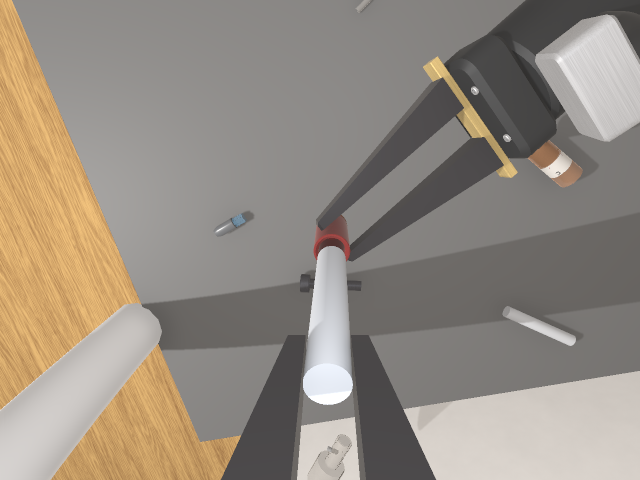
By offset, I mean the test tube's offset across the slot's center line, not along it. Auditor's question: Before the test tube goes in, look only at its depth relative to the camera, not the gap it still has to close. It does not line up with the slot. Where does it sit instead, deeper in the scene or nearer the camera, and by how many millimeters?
Nearer the camera, 6 mm
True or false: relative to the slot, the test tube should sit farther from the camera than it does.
True
